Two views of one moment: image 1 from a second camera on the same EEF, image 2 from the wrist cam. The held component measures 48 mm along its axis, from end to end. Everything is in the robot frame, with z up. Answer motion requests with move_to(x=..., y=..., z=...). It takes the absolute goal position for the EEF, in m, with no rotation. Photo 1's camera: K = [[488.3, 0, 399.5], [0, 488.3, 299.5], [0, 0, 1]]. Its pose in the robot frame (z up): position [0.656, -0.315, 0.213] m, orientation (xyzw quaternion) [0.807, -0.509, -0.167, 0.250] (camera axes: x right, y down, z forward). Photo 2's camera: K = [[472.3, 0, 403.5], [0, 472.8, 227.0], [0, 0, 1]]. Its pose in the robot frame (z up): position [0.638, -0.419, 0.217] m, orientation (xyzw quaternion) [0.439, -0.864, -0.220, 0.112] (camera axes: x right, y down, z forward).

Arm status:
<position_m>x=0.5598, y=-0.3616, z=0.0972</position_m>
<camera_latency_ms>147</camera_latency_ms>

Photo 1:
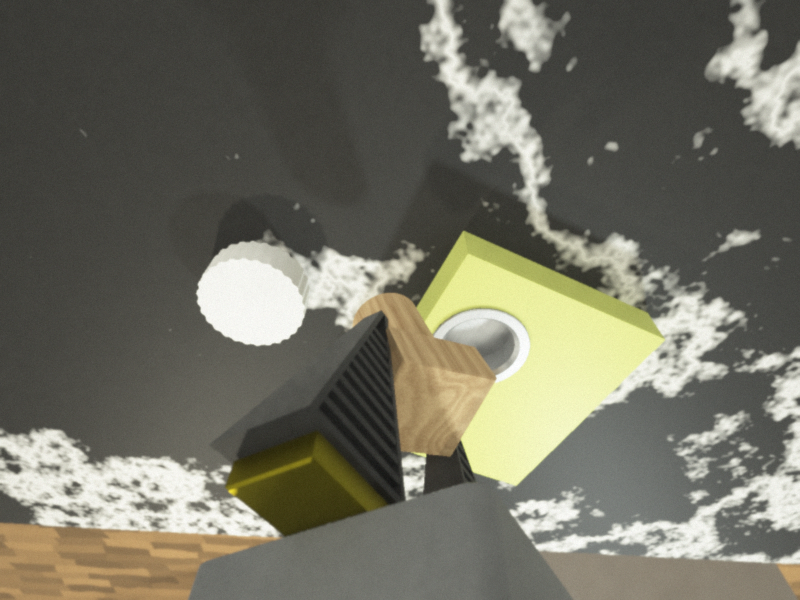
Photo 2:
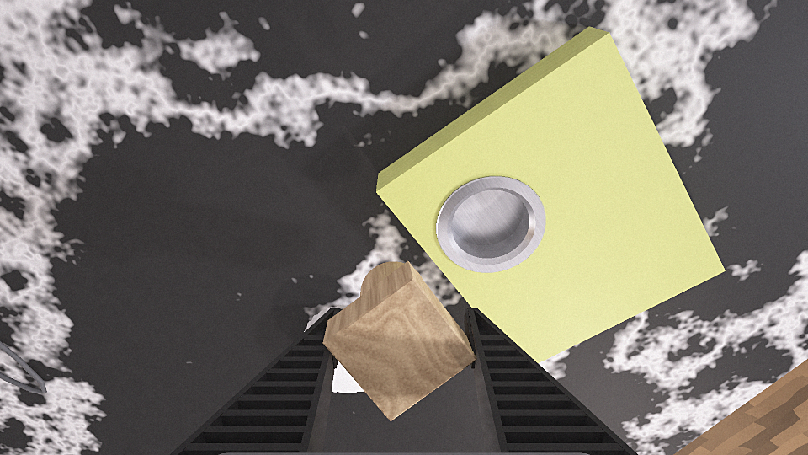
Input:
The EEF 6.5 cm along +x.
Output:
move_to(x=0.6248, y=-0.3616, z=0.0972)
